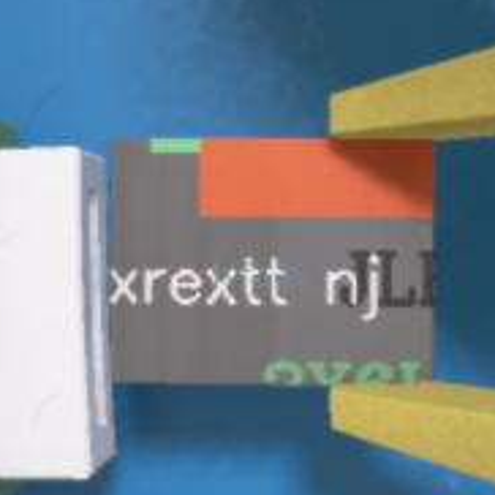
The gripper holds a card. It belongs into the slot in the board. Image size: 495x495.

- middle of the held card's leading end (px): (110, 260)
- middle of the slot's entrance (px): (96, 310)
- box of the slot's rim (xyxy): [89, 190, 105, 431]
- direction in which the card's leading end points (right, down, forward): [-1.00, 0.00, -0.04]
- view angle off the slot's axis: 76°
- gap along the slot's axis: 3.7 mm
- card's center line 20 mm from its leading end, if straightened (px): (310, 255)
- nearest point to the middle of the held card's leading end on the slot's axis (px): (129, 310)

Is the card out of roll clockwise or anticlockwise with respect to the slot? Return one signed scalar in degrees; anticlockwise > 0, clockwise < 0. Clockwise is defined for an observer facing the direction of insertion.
1

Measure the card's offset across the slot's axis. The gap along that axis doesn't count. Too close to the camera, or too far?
Too close.

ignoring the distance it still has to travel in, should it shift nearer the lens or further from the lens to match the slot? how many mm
further from the lens, 8.4 mm

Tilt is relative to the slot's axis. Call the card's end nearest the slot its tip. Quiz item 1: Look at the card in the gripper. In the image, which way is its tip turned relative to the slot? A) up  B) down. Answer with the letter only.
A

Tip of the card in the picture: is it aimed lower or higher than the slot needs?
higher
